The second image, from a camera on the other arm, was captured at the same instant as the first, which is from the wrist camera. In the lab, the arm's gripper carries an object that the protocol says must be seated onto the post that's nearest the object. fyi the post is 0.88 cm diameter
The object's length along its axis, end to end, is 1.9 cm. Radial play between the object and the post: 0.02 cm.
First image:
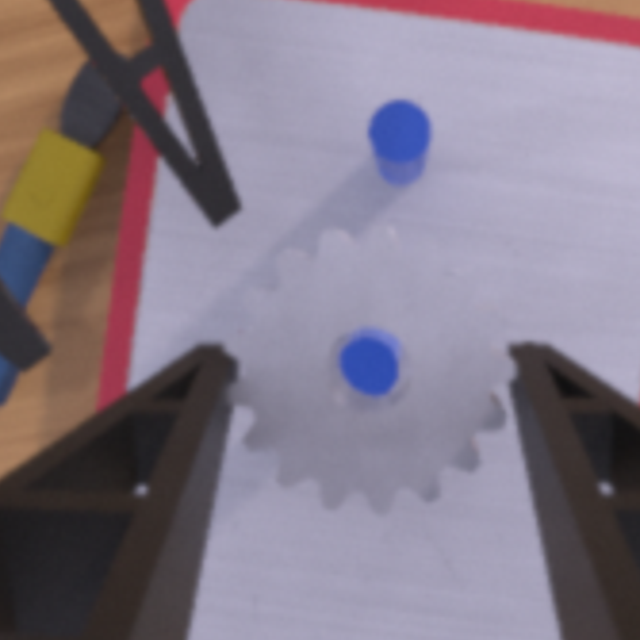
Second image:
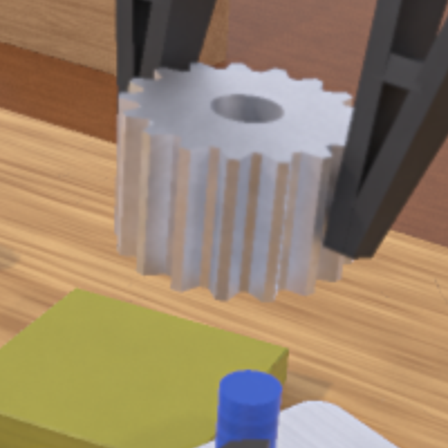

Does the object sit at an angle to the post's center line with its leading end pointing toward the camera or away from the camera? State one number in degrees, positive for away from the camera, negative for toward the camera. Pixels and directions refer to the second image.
1
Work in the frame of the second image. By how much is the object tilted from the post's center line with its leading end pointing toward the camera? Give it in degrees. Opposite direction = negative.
-1
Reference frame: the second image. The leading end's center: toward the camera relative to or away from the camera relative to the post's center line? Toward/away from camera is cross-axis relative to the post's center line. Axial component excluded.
Toward
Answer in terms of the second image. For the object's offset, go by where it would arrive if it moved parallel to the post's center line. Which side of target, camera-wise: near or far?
Near.
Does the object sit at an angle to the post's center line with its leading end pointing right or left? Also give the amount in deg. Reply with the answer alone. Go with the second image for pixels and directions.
1 degree left
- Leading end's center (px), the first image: (376, 358)
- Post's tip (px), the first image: (367, 369)
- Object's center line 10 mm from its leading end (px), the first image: (372, 364)
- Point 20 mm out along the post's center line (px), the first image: (362, 382)
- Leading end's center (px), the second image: (235, 241)
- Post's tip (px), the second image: (250, 387)
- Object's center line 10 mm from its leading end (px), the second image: (241, 172)
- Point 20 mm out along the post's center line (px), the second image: (260, 262)
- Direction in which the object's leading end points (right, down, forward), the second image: [-0.15, 0.85, 0.50]
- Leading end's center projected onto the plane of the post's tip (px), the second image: (224, 390)
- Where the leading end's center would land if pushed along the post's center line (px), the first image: (380, 345)
